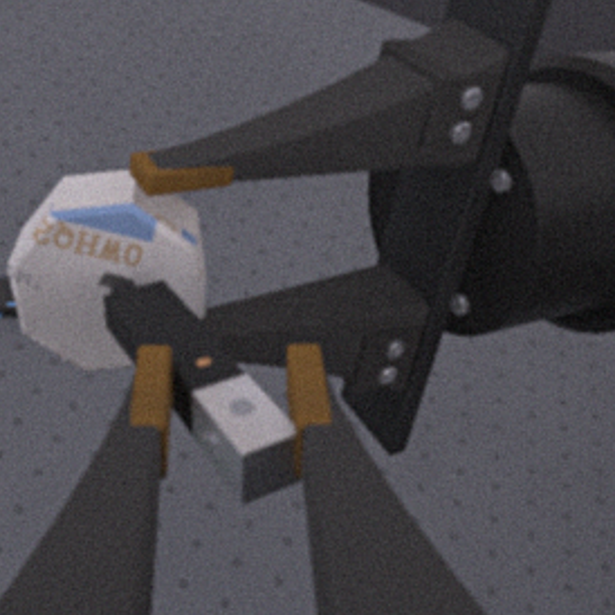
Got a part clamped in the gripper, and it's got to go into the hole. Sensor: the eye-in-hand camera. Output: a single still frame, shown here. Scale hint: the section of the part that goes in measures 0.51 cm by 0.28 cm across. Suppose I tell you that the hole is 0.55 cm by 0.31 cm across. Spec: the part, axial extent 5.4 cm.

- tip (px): (121, 286)
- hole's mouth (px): (113, 281)
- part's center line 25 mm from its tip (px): (179, 357)
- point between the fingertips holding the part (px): (229, 369)
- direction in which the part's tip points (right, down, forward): [-0.46, -0.32, 0.83]
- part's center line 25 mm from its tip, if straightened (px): (106, 371)
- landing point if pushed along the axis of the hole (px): (122, 278)

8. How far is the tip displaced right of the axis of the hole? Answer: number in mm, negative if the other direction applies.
1.5

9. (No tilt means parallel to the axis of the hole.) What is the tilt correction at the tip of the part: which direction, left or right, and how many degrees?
Right, 27°

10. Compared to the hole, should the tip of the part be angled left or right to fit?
Right.

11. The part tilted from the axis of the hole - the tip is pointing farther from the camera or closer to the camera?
farther

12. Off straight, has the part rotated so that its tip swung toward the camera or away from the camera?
Away from the camera

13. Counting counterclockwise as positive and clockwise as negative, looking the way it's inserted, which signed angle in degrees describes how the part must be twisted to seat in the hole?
-16°

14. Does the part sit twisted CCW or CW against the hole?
It sits twisted 16° CCW.

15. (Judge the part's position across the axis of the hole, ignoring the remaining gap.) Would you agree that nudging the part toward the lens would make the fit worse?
Yes

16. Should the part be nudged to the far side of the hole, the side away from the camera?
Yes
